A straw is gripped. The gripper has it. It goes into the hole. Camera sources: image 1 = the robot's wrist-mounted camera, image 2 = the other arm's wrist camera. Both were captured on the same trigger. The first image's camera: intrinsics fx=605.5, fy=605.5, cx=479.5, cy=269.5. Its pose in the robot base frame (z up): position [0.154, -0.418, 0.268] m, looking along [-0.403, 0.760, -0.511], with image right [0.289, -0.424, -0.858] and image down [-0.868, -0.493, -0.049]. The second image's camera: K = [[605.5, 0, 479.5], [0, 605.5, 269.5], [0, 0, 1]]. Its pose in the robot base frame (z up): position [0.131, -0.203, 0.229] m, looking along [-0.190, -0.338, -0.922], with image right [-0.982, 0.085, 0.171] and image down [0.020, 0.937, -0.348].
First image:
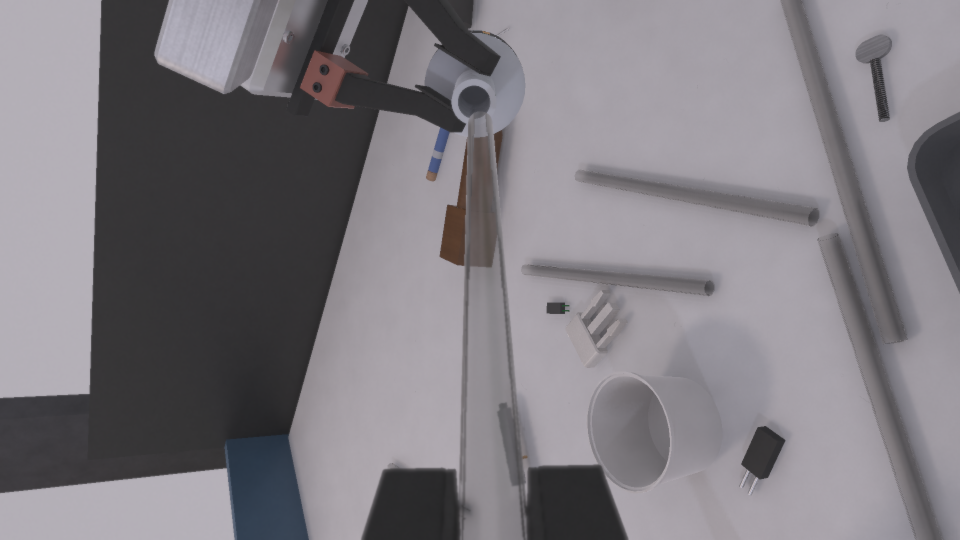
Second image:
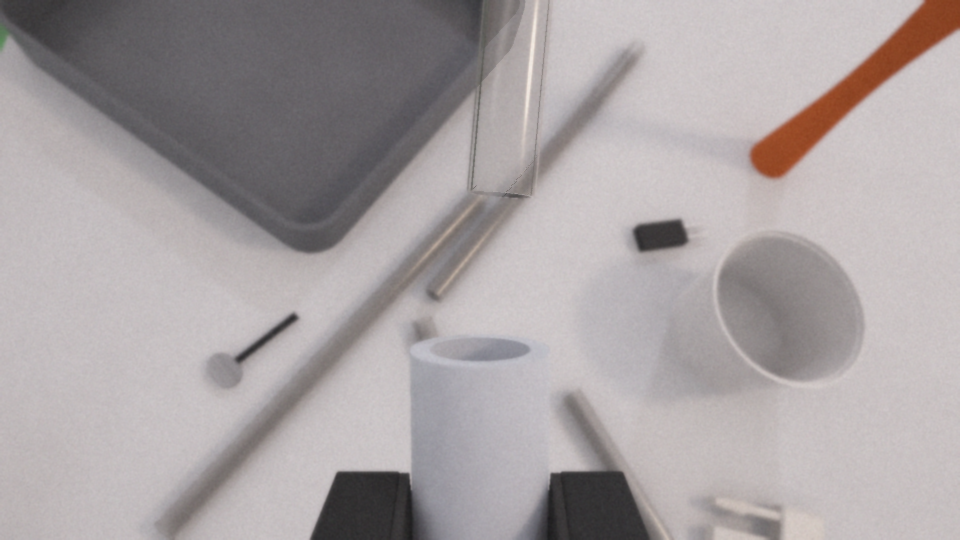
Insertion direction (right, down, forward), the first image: [0.00, -0.42, 0.91]

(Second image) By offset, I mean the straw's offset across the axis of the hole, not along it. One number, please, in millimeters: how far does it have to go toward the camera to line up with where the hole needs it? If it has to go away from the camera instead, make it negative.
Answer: +4.0 mm
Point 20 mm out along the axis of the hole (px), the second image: x=479, y=177
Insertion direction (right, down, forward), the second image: [0.00, 0.99, 0.11]
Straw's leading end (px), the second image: x=500, y=194
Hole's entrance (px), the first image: x=474, y=102
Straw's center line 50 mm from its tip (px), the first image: x=482, y=180
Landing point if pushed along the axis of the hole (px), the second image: x=500, y=341
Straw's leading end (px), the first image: x=480, y=123
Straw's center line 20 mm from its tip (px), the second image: x=515, y=27
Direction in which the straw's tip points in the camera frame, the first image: [-0.01, -0.51, 0.86]
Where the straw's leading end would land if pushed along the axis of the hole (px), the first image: x=480, y=113

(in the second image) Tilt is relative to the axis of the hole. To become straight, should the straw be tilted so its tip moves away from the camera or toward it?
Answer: It should be tilted so its tip moves away from the camera.

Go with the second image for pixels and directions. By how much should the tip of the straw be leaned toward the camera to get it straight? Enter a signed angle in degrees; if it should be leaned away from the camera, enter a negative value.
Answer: -3°

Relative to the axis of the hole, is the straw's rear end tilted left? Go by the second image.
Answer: No

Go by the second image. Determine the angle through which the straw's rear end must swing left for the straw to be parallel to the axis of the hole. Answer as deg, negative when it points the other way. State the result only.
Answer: 5
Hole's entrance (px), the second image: x=479, y=348
